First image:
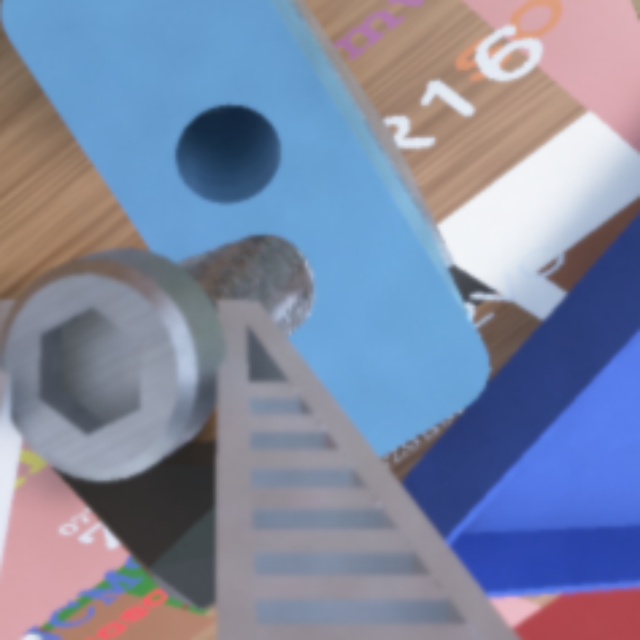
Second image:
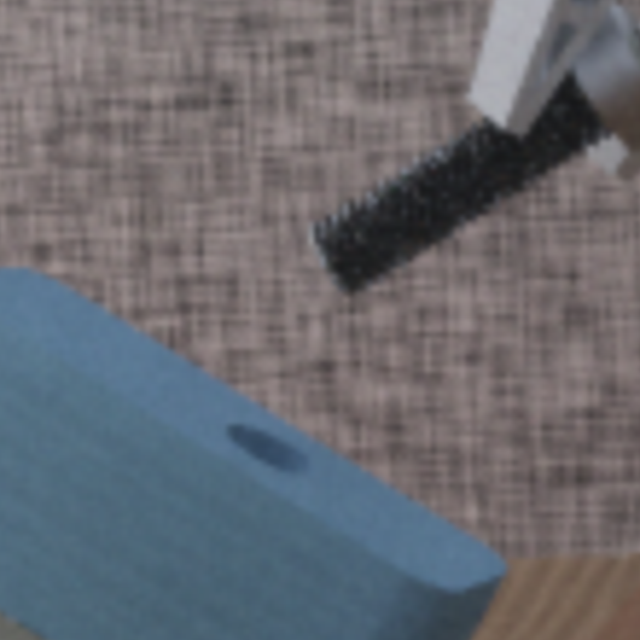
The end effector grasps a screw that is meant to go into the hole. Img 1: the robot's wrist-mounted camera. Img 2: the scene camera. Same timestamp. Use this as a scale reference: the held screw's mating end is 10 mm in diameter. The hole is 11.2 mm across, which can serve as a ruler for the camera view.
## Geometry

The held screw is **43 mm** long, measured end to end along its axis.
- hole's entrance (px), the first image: x=228, y=154
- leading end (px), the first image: x=266, y=285
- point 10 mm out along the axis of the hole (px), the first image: x=238, y=194
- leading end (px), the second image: x=329, y=263
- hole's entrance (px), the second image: x=272, y=450
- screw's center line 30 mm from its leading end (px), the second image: x=555, y=121
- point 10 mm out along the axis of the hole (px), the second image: x=310, y=374
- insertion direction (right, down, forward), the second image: [-0.44, 0.83, 0.34]
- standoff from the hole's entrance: 22 mm
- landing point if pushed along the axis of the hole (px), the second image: x=245, y=431
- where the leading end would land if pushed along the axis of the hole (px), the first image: x=241, y=188
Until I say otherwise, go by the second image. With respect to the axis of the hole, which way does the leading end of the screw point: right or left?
left
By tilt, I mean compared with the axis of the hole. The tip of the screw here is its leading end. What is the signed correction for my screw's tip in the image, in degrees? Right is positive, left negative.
30.5°
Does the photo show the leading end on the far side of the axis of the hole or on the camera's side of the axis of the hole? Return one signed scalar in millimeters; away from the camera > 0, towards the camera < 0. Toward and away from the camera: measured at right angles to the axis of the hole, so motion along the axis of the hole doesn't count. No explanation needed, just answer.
2
